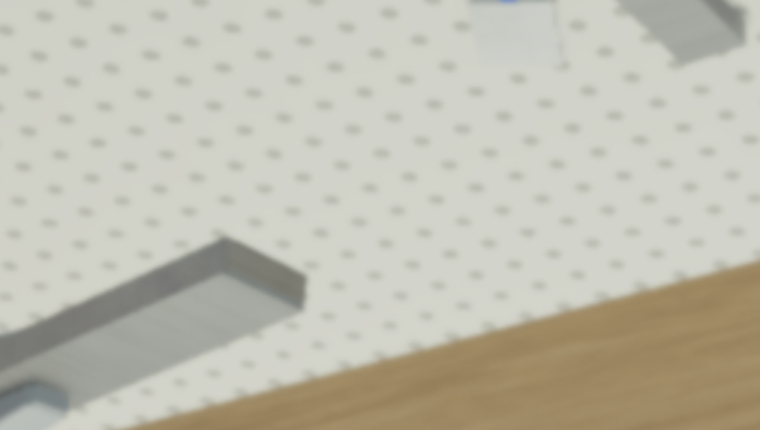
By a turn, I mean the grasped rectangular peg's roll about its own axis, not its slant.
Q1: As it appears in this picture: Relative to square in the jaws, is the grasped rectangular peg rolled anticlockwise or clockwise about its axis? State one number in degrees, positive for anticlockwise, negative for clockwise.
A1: -2

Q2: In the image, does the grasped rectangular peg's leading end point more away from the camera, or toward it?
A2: Toward

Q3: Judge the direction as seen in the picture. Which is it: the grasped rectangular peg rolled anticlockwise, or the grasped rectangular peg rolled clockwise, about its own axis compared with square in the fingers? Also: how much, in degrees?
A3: Clockwise, 2°

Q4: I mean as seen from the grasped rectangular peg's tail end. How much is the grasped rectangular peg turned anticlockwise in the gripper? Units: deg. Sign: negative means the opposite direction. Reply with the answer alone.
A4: 2
